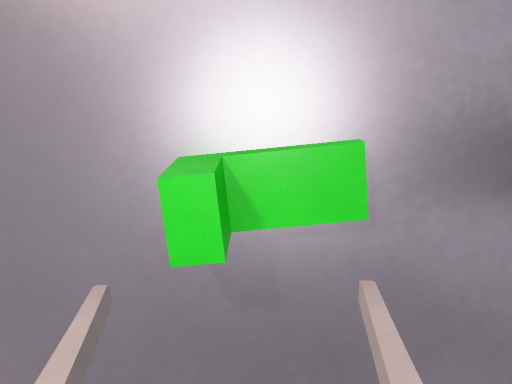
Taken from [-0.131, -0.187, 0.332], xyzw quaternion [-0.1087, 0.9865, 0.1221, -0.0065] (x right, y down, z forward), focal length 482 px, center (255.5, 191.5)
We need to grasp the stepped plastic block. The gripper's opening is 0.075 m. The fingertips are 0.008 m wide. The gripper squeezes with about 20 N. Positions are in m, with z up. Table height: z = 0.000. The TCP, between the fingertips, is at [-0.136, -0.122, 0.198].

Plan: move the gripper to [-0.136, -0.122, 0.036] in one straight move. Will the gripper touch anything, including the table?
Yes

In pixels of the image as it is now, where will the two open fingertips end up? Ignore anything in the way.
[189, 178] and [308, 175]

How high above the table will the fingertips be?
0.036 m

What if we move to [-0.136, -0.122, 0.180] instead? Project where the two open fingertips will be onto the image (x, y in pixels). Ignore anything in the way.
[126, 269] and [348, 265]

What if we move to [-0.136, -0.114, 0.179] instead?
[123, 290] and [341, 286]

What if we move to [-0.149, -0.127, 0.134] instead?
[187, 223] and [362, 220]
